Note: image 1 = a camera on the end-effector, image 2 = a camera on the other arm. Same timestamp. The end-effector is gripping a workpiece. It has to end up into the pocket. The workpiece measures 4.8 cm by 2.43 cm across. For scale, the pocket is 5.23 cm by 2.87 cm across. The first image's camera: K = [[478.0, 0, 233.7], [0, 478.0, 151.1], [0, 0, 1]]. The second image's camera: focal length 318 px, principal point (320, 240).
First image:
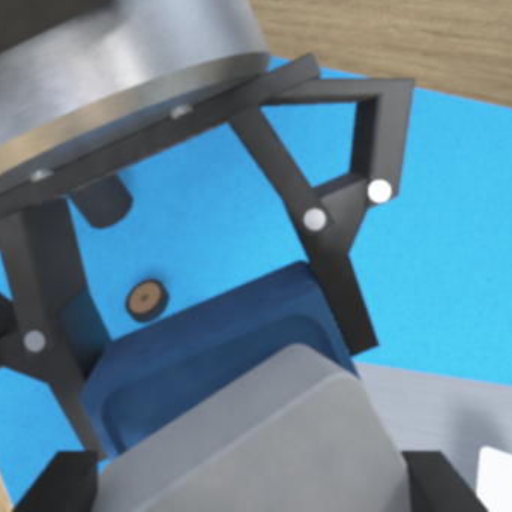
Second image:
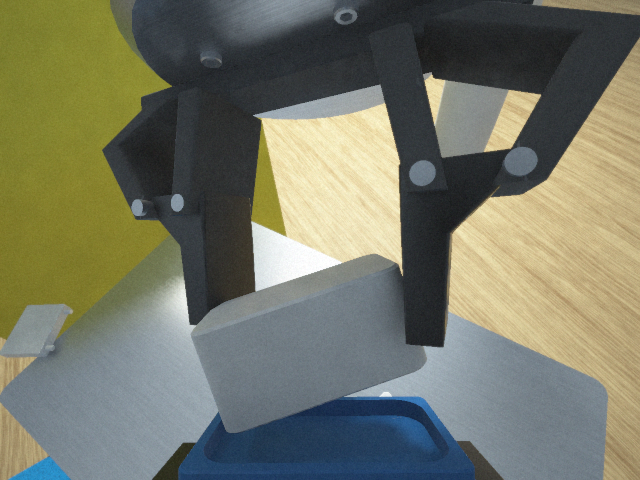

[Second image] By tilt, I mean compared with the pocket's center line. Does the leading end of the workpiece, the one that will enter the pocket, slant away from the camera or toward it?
away

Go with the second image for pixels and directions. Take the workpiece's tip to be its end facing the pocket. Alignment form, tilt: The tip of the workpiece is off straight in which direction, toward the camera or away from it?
The tip is off straight by 10° away from the camera.

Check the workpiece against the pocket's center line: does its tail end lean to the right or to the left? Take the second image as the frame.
Left

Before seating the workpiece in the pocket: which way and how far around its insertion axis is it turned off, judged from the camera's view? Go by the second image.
counterclockwise 3°

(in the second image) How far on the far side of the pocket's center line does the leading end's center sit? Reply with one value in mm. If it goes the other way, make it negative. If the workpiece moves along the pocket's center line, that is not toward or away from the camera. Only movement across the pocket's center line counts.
2.7

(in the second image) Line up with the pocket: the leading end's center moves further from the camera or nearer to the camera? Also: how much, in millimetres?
Nearer, 2.7 mm

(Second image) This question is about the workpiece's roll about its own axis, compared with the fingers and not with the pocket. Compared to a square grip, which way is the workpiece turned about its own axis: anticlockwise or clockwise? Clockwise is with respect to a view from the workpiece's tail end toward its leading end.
Anticlockwise
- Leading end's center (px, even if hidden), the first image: (232, 458)
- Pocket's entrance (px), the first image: (228, 411)
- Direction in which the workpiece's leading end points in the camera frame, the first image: [-0.18, 0.19, 0.97]
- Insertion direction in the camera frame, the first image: [0.02, -0.09, 1.00]
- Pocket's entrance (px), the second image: (325, 425)
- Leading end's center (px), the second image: (325, 375)
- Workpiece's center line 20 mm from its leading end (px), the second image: (300, 301)
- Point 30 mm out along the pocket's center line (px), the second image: (323, 299)
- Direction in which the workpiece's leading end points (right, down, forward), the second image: [0.31, 0.95, 0.09]
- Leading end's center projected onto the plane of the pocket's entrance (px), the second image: (325, 420)
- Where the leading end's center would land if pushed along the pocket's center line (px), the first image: (233, 422)
